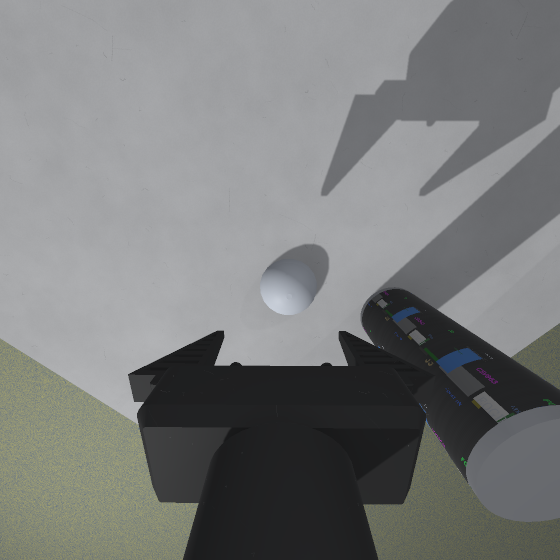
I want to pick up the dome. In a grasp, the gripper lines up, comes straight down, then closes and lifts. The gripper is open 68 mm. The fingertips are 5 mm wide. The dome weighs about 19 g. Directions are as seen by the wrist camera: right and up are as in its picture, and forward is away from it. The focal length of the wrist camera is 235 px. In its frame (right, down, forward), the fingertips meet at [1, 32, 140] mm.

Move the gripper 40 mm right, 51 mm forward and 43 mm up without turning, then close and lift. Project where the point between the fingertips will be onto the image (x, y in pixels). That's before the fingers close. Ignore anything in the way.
[330, 266]

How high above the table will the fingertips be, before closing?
10 mm

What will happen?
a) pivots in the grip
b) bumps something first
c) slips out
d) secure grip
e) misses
b

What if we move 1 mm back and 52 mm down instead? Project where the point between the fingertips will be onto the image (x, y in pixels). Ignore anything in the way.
[281, 422]

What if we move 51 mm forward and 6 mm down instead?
[280, 327]

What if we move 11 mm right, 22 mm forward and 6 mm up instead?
[297, 318]

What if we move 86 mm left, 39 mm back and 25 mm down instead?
[83, 412]

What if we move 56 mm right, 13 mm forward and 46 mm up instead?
[368, 258]

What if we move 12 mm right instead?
[301, 334]

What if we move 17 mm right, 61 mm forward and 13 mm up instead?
[300, 302]

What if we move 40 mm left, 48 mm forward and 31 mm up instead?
[231, 281]
